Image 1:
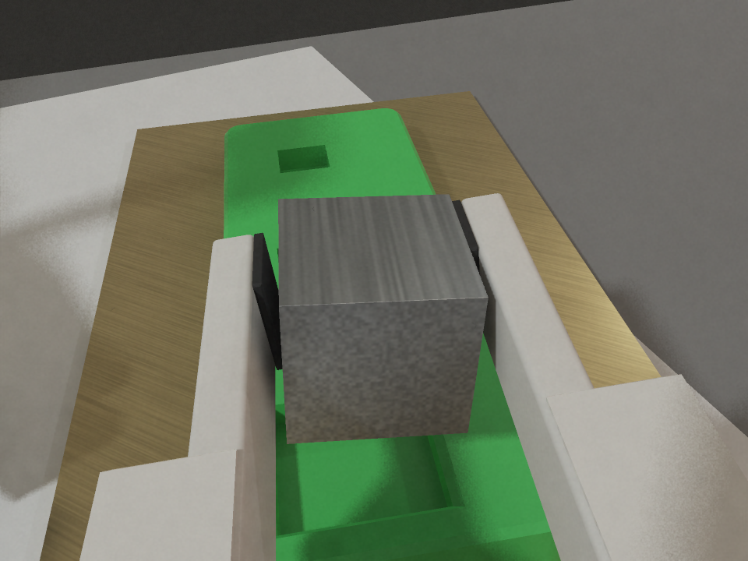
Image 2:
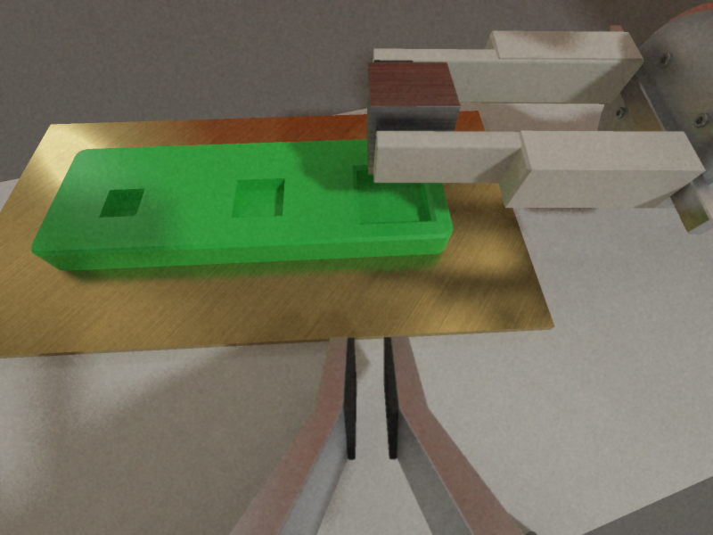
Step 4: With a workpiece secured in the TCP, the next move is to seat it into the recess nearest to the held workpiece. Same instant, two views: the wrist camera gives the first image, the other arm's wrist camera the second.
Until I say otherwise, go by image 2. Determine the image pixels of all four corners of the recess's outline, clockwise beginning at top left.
(356, 168), (421, 165), (432, 218), (360, 221)

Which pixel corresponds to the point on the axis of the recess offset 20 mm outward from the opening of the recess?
(396, 162)

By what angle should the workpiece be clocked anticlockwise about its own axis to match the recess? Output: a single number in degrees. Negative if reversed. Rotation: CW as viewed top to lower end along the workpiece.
+3

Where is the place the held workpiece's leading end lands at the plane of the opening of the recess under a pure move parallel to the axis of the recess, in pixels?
(397, 185)

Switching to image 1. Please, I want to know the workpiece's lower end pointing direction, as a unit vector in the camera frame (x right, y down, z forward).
[-0.03, 0.81, 0.59]

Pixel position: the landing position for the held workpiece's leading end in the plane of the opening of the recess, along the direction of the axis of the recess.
(375, 453)

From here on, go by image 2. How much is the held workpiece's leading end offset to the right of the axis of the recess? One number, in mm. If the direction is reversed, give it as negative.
+2

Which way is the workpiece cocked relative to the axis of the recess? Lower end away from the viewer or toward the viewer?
Toward

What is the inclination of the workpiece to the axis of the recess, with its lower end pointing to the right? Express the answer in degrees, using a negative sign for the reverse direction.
+1

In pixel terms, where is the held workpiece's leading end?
(402, 150)

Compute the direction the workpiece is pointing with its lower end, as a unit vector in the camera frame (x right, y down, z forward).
[0.00, 0.56, 0.83]

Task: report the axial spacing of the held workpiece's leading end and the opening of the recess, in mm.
23

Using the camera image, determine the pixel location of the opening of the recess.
(392, 192)

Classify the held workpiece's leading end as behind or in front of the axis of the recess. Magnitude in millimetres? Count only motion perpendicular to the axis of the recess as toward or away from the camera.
5 mm behind

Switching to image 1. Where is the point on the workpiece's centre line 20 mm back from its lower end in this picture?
(372, 294)

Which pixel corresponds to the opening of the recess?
(353, 446)

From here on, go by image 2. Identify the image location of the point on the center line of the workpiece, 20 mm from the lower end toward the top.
(407, 109)

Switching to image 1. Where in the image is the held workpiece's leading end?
(369, 375)

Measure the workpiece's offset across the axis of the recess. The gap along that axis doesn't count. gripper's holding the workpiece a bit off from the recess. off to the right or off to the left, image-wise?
to the right

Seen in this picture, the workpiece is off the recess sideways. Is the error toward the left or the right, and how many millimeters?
Toward the right, 5 mm
